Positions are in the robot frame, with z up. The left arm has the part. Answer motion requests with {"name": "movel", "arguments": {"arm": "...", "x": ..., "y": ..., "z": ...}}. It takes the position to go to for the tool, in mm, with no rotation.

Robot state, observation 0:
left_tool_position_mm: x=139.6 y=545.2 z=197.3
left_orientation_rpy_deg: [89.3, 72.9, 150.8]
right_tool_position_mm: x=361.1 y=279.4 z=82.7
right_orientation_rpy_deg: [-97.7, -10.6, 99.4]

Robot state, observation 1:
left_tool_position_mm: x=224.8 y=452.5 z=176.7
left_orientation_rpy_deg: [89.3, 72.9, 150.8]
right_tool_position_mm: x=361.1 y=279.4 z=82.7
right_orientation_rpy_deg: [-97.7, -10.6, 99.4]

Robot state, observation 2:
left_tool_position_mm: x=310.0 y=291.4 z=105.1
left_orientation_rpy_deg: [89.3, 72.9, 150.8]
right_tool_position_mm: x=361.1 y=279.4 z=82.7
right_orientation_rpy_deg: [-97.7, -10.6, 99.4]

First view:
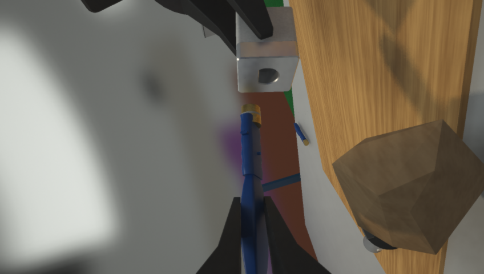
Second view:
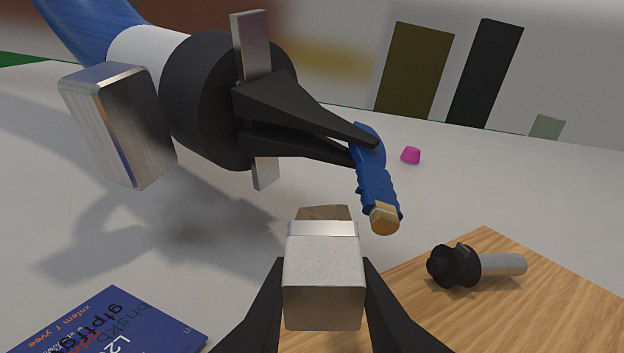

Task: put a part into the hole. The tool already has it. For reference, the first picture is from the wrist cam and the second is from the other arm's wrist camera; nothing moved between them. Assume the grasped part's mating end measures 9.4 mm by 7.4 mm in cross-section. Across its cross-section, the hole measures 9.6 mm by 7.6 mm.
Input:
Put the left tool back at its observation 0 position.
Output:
{"name": "movel", "arguments": {"arm": "left", "x": 139.6, "y": 545.2, "z": 197.3}}
